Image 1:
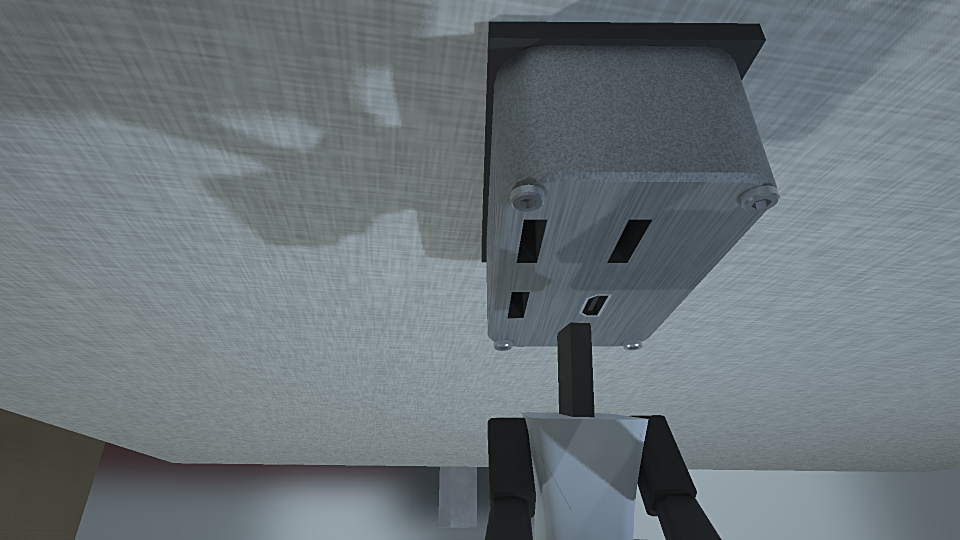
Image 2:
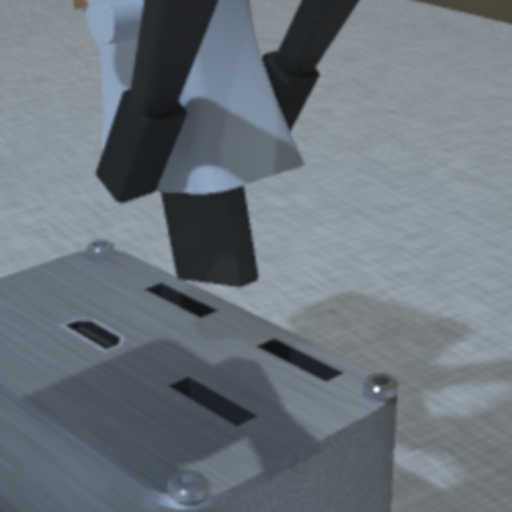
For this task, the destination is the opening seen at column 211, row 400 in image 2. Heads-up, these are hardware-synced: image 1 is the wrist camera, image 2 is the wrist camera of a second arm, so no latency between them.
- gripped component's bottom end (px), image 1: (572, 328)
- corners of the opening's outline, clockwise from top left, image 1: (628, 219), (652, 219), (627, 263), (607, 263)
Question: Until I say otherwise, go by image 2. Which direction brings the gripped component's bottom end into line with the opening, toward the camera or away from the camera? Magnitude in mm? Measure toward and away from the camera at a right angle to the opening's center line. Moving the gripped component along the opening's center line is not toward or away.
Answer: toward, 17 mm
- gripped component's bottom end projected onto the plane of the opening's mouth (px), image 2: (219, 355)
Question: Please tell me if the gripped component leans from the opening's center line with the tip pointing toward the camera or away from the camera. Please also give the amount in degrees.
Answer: toward, 11°
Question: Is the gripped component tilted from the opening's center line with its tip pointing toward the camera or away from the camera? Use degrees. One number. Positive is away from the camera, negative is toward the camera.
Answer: -11
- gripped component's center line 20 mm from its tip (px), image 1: (575, 417)
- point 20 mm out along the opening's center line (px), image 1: (641, 326)
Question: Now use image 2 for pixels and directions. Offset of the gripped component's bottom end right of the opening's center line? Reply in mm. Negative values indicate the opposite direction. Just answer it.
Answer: 2
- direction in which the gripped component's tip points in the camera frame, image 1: [0.01, -0.97, 0.24]
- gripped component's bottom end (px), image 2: (217, 280)
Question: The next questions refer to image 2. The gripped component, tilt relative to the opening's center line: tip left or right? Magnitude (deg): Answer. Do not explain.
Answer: right, 8°
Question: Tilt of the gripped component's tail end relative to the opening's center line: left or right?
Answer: left
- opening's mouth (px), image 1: (628, 243)
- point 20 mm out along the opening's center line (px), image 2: (207, 300)
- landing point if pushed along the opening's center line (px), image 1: (566, 266)
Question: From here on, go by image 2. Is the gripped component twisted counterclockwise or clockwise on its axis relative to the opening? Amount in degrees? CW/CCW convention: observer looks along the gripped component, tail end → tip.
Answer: counterclockwise, 1°
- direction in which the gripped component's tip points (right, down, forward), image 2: [0.16, 0.93, 0.34]
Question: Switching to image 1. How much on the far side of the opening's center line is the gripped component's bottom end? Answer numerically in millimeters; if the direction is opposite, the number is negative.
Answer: 8
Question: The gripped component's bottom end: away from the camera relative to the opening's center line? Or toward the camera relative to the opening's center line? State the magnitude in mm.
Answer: away, 8 mm
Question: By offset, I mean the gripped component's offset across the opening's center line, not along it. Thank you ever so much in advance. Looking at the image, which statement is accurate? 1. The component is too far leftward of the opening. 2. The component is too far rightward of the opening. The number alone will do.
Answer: 1
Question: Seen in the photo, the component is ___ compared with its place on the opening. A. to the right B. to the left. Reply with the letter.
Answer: B
